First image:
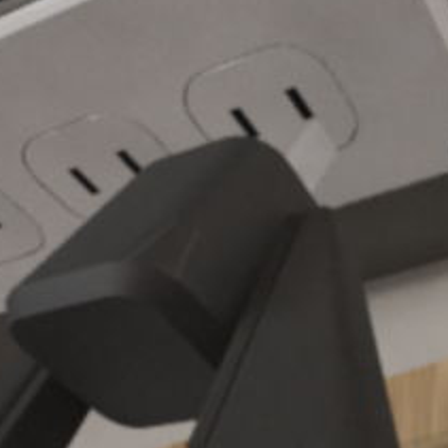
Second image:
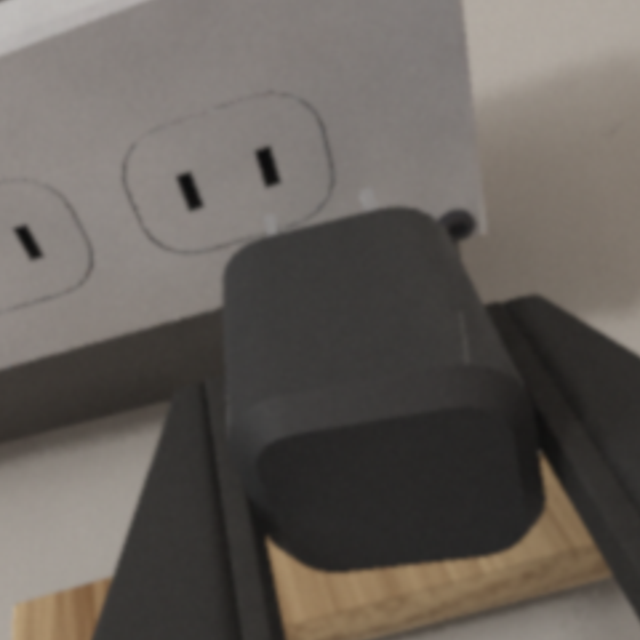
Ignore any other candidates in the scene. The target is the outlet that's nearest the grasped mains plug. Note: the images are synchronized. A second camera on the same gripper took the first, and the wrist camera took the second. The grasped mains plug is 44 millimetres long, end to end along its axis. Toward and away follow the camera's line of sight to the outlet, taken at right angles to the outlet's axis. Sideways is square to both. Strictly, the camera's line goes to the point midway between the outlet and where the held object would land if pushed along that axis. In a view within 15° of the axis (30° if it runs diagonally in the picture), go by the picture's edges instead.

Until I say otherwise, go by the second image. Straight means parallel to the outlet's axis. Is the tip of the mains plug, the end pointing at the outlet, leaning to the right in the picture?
Yes

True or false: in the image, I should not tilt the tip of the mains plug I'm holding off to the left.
False

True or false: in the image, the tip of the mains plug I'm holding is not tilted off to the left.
True

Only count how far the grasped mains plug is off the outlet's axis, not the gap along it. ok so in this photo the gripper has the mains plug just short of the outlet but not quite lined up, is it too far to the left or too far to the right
too far to the right

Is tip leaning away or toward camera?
away

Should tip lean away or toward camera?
toward
